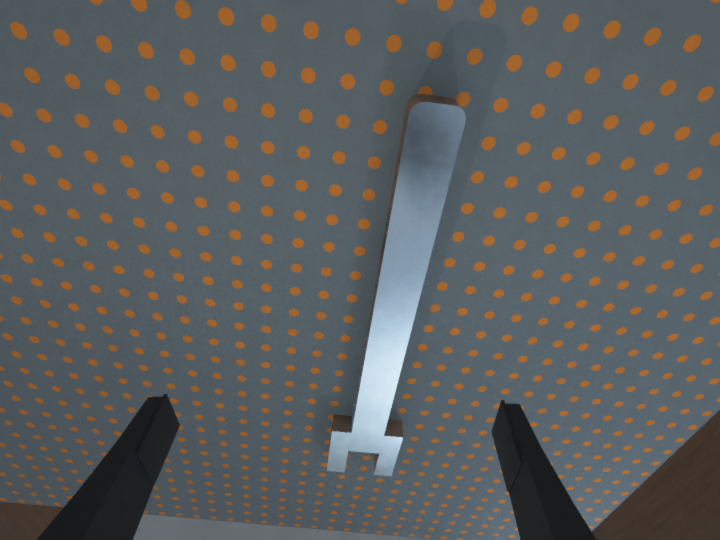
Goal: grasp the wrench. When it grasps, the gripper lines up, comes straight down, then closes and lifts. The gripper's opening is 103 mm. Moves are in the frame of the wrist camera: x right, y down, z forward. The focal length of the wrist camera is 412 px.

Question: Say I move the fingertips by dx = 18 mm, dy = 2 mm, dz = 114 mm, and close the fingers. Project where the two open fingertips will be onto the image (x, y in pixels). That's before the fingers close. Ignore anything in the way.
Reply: (290, 348) and (463, 351)

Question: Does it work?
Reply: Yes.

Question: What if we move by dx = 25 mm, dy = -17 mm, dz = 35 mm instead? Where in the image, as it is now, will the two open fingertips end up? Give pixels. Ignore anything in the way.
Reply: (275, 339) and (529, 343)

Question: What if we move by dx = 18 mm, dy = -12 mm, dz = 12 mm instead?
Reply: (240, 363) and (534, 368)
